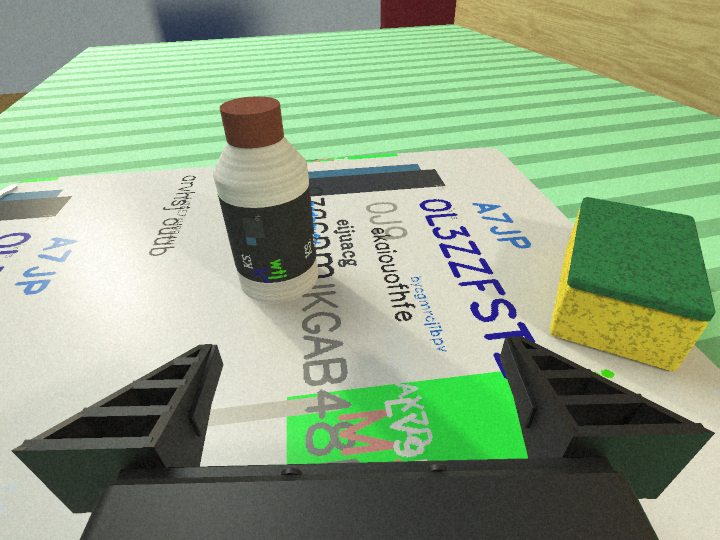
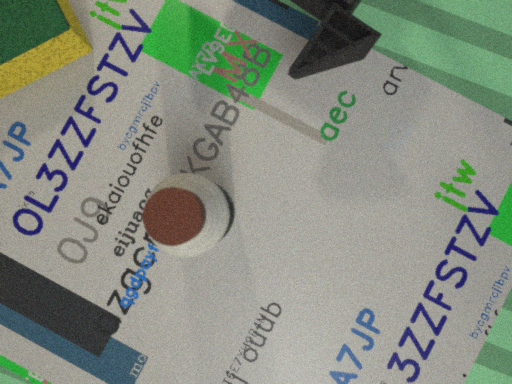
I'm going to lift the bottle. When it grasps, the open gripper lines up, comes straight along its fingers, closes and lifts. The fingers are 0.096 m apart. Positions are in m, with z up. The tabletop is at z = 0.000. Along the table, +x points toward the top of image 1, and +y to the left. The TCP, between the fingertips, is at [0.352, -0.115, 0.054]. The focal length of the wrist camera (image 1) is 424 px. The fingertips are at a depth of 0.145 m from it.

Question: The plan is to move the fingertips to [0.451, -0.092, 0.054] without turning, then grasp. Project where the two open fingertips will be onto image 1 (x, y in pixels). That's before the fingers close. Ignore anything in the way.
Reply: [226, 209] and [408, 205]

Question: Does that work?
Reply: No.
